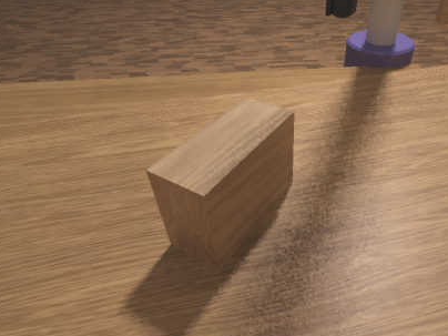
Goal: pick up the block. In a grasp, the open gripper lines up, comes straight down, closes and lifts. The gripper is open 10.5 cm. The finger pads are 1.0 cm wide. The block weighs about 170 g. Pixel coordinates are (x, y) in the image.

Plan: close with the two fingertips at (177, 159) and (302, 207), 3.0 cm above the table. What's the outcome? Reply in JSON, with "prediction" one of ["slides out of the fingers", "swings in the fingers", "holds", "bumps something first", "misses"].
{"prediction": "holds"}
